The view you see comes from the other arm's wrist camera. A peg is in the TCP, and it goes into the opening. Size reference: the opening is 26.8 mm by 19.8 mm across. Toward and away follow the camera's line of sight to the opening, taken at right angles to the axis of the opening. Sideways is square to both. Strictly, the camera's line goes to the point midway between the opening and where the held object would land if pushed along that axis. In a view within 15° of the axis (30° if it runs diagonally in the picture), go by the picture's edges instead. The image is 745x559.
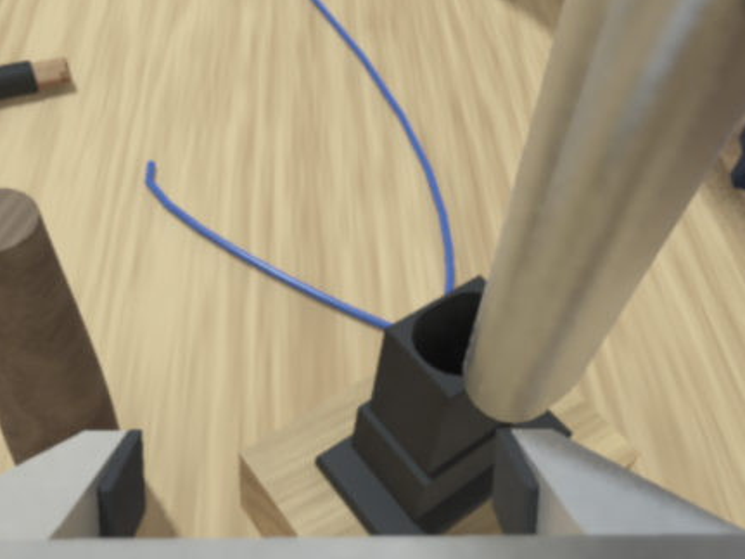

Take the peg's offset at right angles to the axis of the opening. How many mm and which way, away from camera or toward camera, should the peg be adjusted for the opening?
12.2 mm away from the camera.
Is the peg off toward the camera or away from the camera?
toward the camera
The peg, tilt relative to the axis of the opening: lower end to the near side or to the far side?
Far side
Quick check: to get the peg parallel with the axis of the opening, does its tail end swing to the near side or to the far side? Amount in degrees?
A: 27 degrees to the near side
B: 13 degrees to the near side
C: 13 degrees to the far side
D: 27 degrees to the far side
C
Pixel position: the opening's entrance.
(466, 332)
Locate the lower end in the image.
(522, 369)
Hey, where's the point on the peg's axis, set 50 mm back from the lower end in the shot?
(578, 243)
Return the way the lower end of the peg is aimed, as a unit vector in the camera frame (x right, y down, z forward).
[0.01, 0.49, 0.87]
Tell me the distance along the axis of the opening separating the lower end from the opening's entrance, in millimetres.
10.2 mm
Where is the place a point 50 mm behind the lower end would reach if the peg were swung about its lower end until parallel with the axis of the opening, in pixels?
(600, 191)
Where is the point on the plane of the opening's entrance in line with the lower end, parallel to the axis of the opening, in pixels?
(510, 396)
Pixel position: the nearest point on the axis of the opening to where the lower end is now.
(475, 303)
